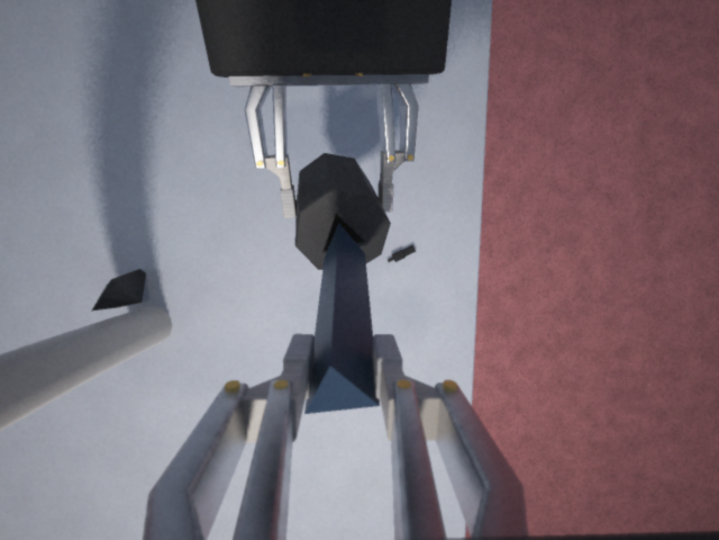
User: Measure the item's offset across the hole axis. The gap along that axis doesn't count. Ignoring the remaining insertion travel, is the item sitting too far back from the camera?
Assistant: Yes.
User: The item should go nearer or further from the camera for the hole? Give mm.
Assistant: Nearer, 3.9 mm.
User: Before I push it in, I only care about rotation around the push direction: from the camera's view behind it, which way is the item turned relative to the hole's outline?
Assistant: Clockwise
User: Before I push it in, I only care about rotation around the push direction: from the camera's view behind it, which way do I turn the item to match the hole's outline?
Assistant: Counterclockwise
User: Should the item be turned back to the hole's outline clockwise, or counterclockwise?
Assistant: counterclockwise
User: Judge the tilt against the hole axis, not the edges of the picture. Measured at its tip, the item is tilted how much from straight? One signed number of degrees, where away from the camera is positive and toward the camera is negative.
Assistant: +5°
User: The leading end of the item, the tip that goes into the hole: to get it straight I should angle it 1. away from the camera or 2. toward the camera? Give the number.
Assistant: 2
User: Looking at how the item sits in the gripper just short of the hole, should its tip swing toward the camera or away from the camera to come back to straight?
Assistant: Its tip should swing 5° toward the camera.
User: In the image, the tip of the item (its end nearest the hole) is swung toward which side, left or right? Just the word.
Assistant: right
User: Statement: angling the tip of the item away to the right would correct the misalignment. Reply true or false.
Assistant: false
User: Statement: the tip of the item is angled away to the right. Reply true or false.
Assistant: true
